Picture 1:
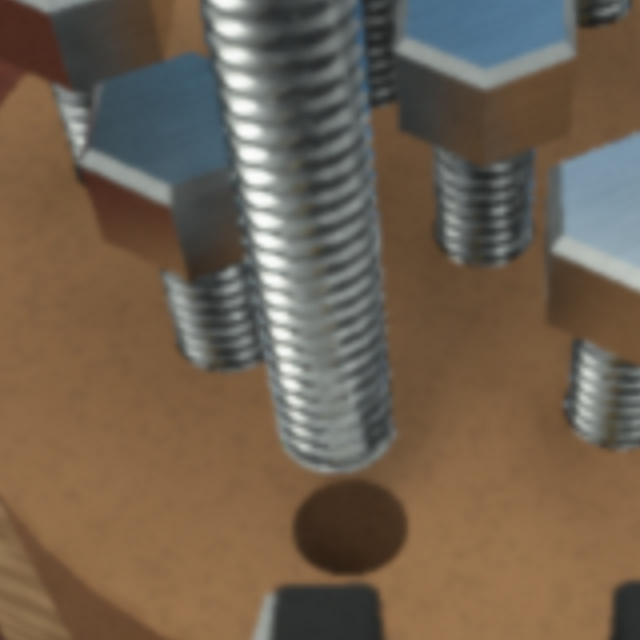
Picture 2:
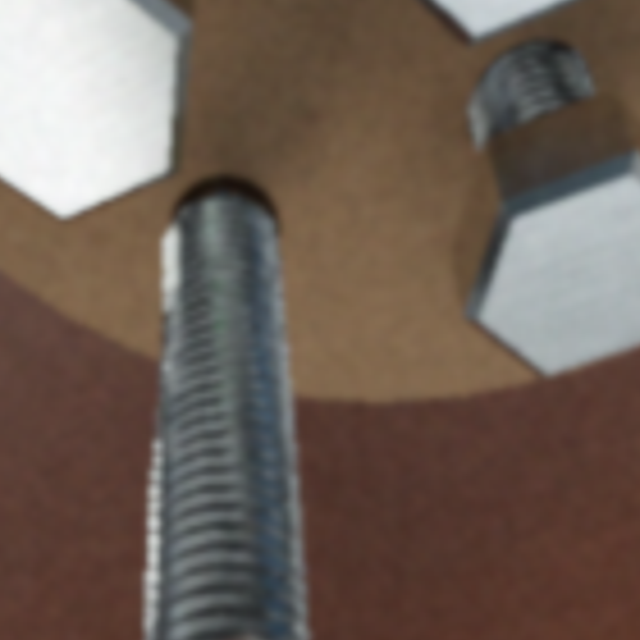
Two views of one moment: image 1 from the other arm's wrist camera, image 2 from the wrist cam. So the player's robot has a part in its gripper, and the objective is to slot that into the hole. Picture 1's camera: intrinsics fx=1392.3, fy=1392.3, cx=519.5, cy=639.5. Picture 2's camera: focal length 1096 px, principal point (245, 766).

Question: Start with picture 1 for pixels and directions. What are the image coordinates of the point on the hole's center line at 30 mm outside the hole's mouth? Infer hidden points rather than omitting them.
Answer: (332, 394)
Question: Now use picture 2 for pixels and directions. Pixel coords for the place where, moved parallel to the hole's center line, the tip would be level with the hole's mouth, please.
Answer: (222, 191)
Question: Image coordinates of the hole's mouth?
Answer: (225, 229)
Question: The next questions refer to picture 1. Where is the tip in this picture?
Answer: (337, 433)
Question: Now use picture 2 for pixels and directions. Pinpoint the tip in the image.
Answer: (223, 248)
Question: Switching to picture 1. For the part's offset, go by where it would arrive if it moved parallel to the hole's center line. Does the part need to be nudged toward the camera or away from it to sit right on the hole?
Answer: Toward it
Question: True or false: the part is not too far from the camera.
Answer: False
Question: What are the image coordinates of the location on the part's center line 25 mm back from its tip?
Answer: (319, 297)
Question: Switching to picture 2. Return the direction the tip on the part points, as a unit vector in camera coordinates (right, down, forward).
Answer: [-0.02, -0.80, 0.60]
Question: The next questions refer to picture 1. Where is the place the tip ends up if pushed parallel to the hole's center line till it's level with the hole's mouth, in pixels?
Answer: (345, 493)
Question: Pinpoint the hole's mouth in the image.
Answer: (350, 527)
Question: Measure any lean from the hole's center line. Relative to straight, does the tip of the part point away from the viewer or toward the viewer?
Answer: toward
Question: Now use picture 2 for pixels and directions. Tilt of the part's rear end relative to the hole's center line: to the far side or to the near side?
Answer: Near side
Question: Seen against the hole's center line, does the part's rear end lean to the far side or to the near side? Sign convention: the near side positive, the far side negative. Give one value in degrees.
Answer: +3
